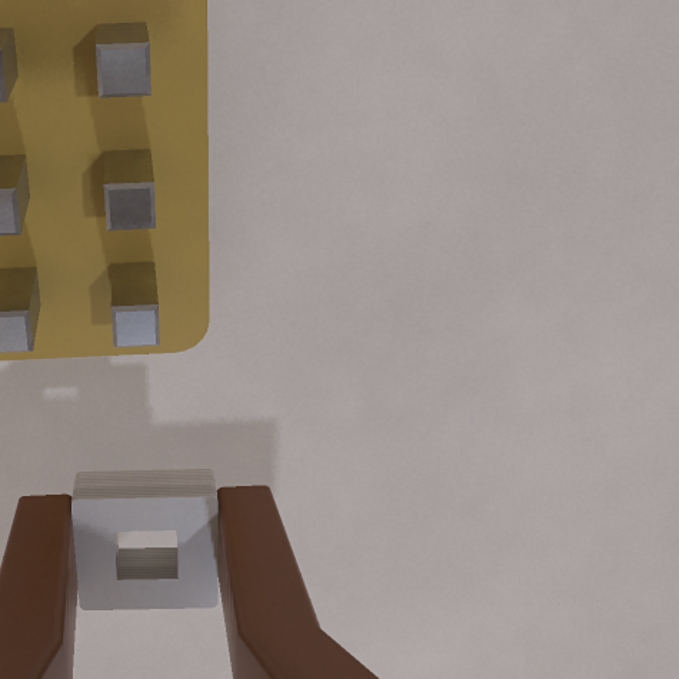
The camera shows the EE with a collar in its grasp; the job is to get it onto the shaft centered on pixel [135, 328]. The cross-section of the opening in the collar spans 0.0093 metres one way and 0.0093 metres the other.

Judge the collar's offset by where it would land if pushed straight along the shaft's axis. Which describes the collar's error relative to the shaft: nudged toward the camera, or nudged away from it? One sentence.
It's nudged away from the camera.
